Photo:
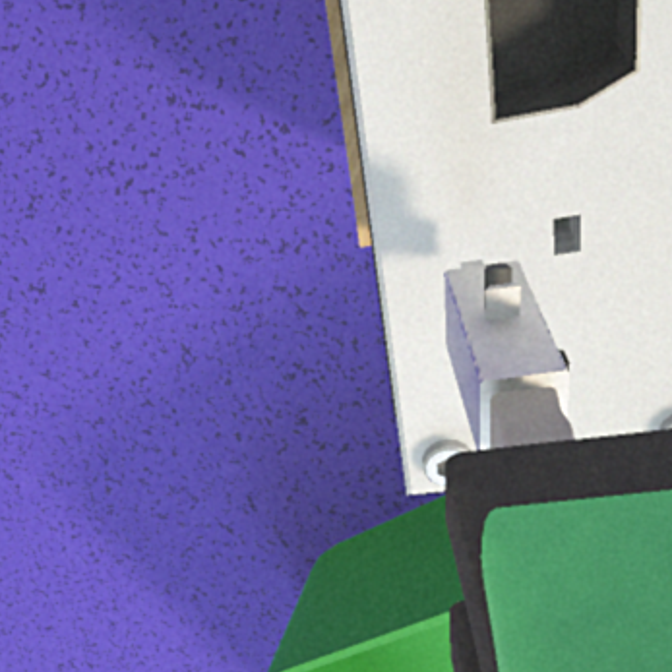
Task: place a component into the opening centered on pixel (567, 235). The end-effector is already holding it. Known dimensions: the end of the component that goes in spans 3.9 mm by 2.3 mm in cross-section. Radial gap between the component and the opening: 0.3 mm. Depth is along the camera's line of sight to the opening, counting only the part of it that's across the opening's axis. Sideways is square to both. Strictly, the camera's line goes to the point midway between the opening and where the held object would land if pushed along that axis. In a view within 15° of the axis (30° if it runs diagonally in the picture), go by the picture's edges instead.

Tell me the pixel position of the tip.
(470, 275)

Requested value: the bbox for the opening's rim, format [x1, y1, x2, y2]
[552, 214, 581, 255]

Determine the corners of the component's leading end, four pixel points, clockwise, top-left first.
(459, 261), (481, 258), (481, 290), (460, 293)

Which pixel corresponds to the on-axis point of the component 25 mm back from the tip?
(521, 415)

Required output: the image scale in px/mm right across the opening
10.0

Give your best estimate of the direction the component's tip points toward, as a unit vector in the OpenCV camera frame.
[0.04, -0.61, 0.79]

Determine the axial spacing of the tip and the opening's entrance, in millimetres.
4 mm

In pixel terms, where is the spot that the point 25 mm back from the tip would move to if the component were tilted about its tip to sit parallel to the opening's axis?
(506, 407)

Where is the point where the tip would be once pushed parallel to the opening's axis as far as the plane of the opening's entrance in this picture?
(465, 257)

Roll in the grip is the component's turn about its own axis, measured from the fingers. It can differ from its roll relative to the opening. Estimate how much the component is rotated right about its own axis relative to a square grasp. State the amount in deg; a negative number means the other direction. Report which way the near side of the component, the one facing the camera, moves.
0

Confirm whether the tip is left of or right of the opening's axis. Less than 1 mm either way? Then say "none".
left

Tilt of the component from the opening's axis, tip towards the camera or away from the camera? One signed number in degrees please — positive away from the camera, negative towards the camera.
-3

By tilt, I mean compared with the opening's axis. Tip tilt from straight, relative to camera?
3° toward the camera.

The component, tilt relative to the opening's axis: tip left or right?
left
